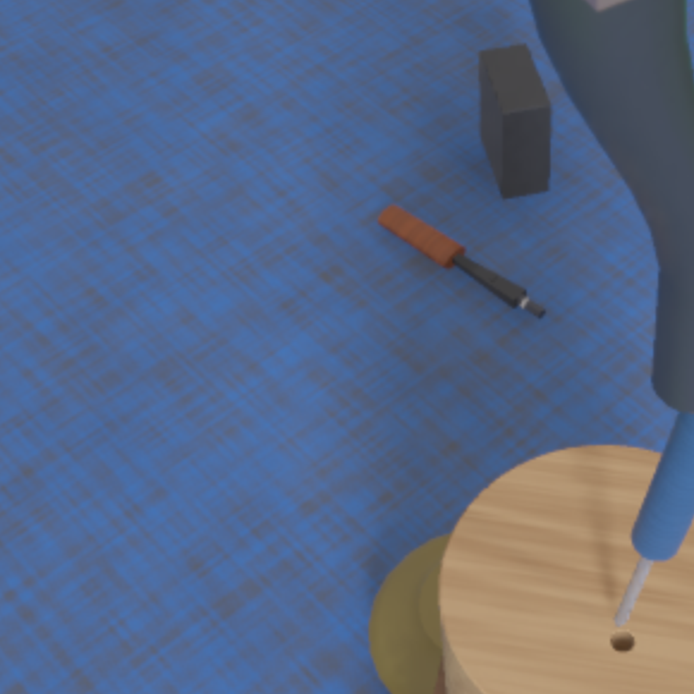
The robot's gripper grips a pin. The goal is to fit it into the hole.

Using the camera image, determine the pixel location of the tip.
(617, 626)

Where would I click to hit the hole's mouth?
(622, 640)

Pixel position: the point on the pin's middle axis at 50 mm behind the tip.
(683, 474)

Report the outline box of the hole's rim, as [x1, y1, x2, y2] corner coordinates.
[610, 629, 634, 651]

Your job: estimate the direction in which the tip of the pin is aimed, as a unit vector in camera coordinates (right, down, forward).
[-0.10, 0.50, 0.86]

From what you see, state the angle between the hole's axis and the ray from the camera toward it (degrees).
28 degrees

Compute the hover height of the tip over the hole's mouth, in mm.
2 mm

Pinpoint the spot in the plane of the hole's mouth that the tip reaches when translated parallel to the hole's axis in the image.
(616, 632)

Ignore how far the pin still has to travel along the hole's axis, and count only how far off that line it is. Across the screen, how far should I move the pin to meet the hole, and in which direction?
1 mm to the right

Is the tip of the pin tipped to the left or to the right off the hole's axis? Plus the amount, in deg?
Left, 6 degrees

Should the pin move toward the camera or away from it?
toward

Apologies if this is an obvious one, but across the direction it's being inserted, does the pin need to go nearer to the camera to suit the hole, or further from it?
nearer

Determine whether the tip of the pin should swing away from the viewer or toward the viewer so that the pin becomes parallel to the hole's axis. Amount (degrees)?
Toward, 7 degrees

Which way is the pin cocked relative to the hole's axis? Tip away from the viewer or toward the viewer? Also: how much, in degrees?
Away, 7 degrees

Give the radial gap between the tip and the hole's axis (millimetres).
2 mm
